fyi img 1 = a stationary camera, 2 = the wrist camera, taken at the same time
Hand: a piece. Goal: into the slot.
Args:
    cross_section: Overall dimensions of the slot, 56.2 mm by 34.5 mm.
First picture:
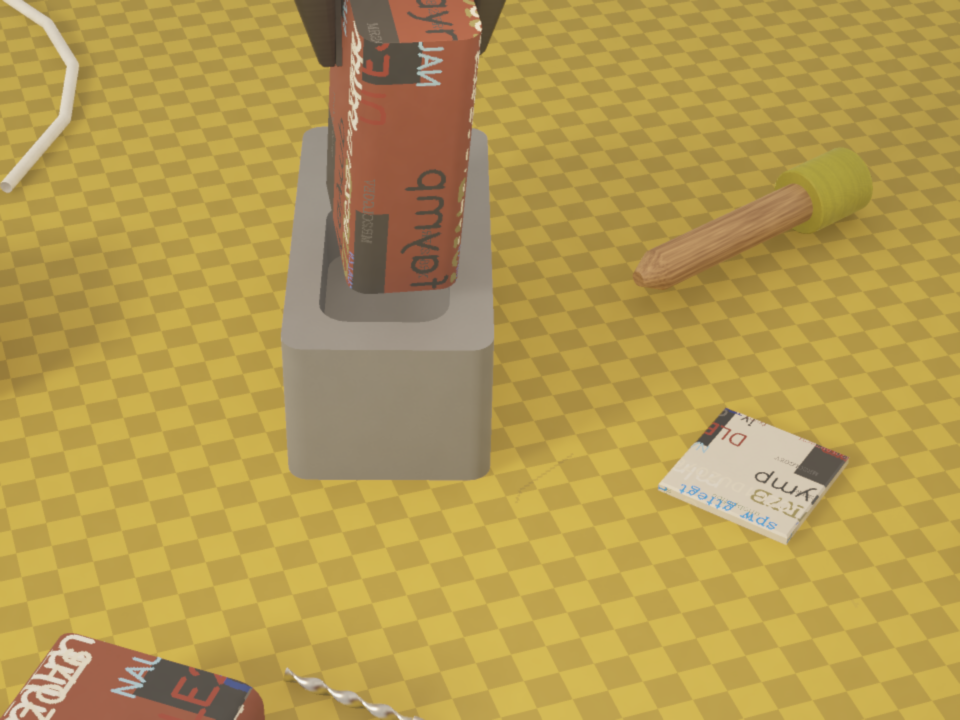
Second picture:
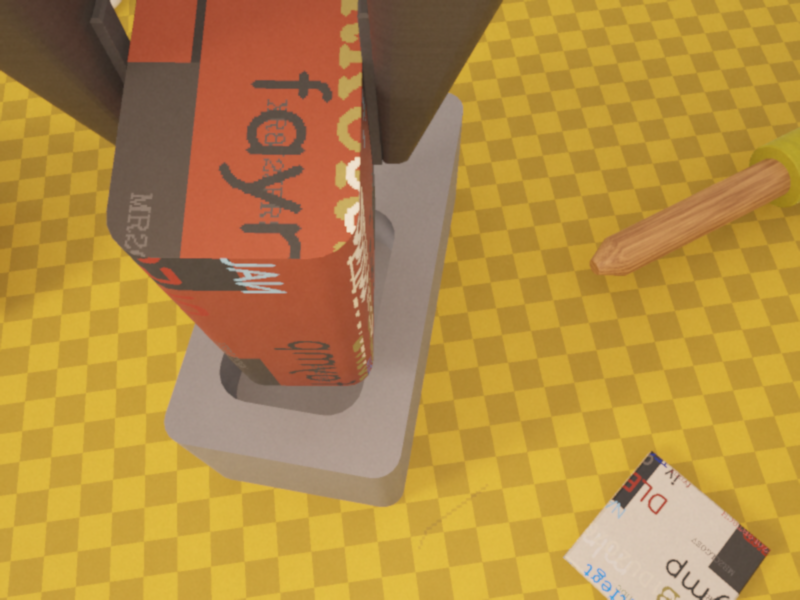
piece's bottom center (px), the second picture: (311, 277)
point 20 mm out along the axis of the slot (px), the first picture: (385, 198)

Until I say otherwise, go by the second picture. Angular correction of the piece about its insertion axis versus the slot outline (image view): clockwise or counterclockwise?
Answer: clockwise

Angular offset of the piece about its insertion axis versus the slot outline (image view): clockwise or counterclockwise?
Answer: counterclockwise
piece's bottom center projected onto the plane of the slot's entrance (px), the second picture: (316, 294)
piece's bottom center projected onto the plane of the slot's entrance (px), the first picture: (390, 257)
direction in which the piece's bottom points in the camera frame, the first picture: [-0.08, 0.71, 0.70]

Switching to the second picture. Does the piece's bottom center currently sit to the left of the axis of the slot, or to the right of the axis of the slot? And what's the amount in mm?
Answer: right, 2 mm
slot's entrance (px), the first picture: (386, 260)
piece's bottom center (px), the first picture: (390, 227)
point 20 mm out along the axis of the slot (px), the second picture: (297, 261)

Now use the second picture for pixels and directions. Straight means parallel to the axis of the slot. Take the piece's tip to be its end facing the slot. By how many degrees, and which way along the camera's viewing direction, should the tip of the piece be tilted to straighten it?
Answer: 7.2° toward the camera
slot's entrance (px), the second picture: (310, 298)
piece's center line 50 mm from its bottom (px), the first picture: (399, 76)

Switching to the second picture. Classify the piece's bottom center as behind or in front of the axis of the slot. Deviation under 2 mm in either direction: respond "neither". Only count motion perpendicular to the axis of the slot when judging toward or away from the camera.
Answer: neither
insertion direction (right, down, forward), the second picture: [0.02, 0.42, 0.91]

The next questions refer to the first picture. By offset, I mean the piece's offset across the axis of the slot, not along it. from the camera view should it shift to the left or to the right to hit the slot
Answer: to the left

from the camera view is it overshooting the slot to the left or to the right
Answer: to the right

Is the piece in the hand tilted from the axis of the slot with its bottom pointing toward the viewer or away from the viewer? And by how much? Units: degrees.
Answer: away, 6.5 degrees

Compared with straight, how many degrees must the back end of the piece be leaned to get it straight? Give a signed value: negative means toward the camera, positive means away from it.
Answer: +6.5°
